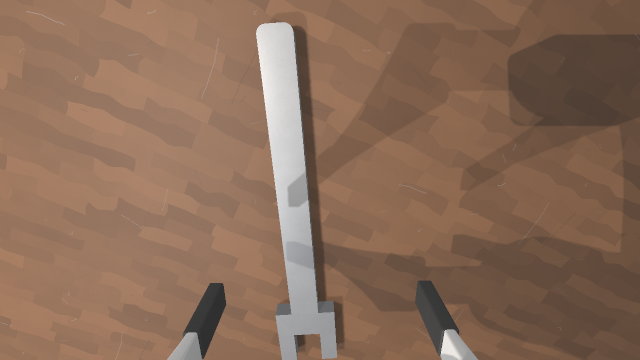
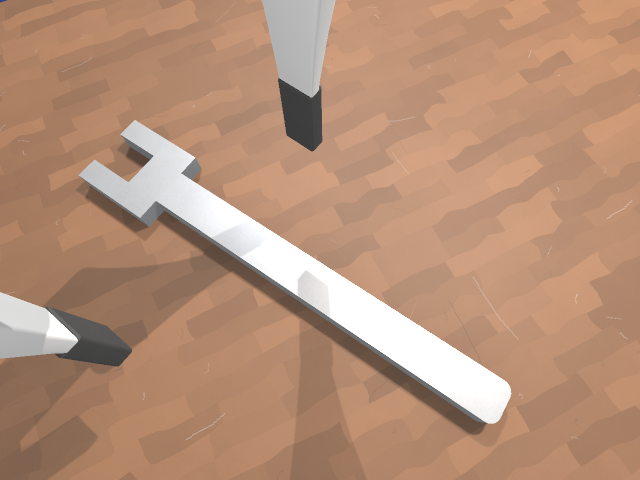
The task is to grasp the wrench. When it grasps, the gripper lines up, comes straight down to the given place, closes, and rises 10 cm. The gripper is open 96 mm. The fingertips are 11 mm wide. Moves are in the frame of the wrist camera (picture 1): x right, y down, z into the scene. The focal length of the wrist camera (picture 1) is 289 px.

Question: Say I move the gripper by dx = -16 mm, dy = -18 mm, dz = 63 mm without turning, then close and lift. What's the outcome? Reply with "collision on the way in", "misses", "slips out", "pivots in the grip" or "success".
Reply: success

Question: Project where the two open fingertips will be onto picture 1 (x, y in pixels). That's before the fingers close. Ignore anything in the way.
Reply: (231, 234) and (364, 233)

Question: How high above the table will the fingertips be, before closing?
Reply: 4 mm
